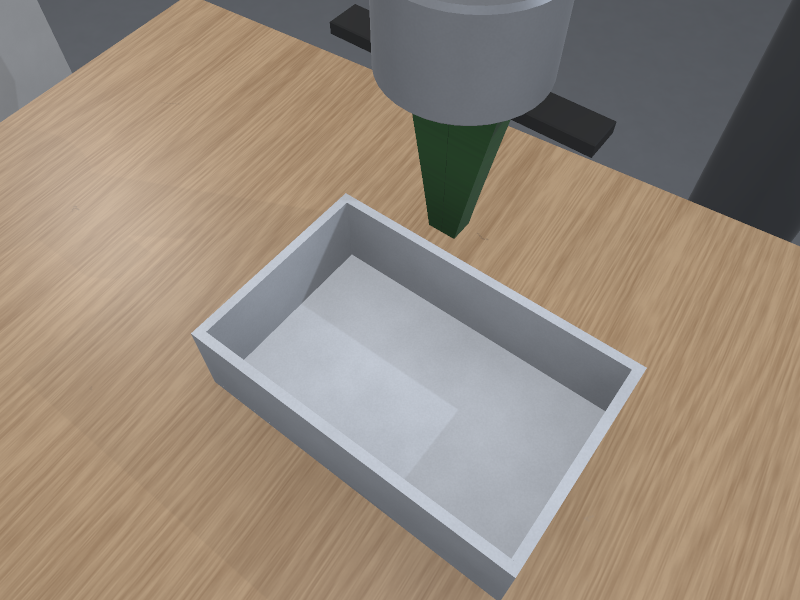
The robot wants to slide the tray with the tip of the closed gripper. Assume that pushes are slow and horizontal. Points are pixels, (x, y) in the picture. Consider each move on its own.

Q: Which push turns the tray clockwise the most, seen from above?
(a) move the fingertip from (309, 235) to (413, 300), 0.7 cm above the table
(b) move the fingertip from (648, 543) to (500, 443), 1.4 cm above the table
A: (a)

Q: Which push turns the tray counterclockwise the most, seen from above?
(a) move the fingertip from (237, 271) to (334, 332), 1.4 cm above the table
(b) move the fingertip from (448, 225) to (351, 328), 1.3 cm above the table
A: (b)

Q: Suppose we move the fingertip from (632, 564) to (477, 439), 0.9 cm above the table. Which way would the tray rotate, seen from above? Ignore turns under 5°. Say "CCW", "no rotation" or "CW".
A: no rotation

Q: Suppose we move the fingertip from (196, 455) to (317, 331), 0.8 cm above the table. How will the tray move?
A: It slides, and turns clockwise by about 25° (seen from above).

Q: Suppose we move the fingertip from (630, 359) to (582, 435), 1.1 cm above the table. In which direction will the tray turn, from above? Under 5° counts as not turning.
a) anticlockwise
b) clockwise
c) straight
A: b

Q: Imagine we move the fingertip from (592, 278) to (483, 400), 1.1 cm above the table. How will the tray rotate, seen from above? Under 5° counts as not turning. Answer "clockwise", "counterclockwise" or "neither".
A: clockwise

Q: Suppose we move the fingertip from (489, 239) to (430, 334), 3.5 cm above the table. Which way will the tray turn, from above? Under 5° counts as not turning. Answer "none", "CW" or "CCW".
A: none

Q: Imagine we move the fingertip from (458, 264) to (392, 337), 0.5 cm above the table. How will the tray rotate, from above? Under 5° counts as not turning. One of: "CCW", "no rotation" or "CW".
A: CCW

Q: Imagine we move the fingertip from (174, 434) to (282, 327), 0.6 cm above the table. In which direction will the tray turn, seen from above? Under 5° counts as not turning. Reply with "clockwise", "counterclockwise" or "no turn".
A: clockwise

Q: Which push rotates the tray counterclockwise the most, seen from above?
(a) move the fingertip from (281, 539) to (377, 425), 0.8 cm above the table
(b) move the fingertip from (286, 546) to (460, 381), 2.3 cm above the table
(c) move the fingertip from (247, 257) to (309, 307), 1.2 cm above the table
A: (b)
